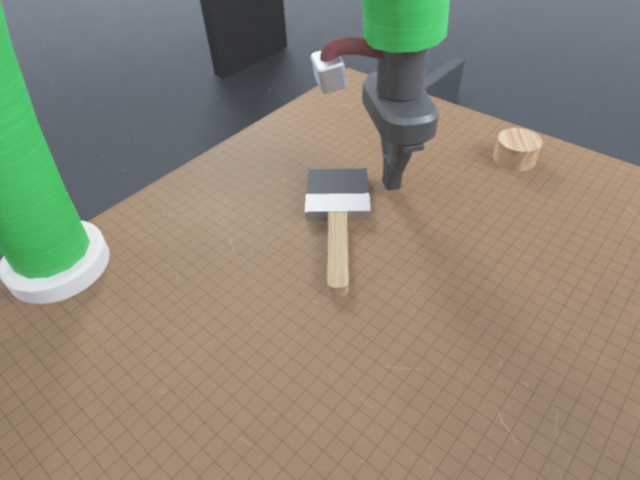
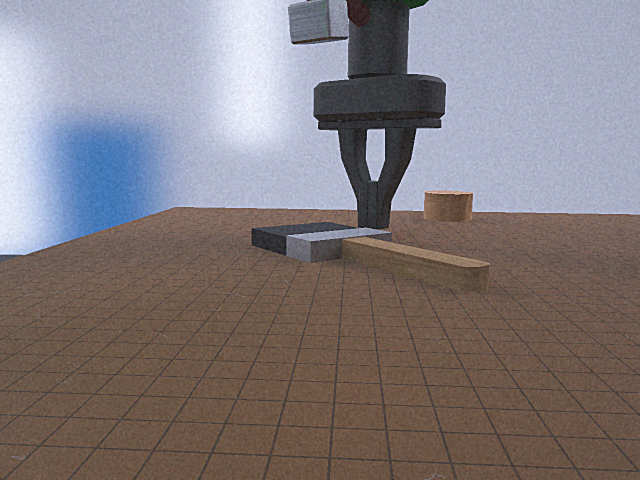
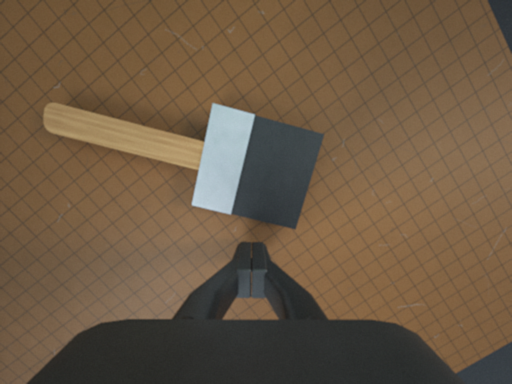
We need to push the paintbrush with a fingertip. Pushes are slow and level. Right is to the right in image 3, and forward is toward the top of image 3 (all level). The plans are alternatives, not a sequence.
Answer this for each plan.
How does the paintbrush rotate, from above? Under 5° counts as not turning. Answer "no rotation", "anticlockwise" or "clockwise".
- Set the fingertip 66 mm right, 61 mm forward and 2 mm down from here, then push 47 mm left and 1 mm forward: no rotation
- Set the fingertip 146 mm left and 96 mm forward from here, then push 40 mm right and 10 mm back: no rotation
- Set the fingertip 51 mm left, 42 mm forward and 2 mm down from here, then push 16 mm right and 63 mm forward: clockwise
